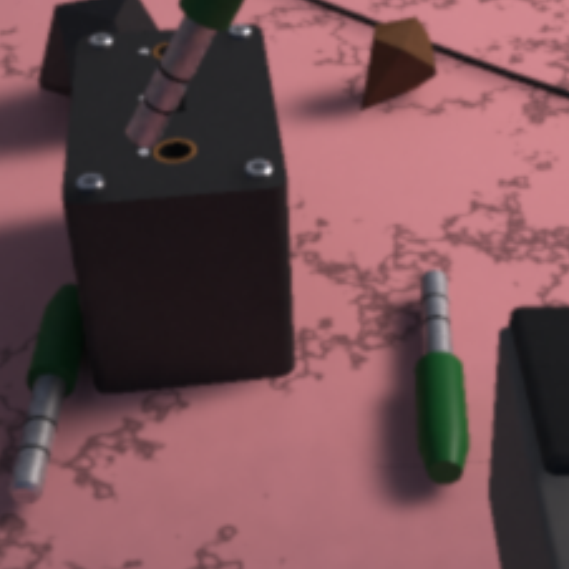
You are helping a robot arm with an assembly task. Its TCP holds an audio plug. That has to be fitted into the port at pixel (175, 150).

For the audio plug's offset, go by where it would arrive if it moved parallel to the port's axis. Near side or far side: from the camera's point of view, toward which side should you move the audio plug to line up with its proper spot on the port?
Far side
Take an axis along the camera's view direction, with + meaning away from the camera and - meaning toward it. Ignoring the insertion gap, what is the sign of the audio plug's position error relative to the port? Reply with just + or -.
-
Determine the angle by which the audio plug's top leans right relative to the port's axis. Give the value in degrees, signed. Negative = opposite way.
28
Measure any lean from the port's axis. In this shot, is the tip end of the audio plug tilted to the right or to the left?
It's tilted to the left.
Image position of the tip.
(140, 140)
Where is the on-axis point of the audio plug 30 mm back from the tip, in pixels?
(205, 13)
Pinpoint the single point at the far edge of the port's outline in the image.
(173, 141)
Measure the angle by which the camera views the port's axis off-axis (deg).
57 deg
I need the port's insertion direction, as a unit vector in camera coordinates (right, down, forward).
[0.01, 0.83, 0.55]
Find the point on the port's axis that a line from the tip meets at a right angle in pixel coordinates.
(170, 108)
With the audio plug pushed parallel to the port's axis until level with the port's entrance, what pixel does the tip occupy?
(145, 183)
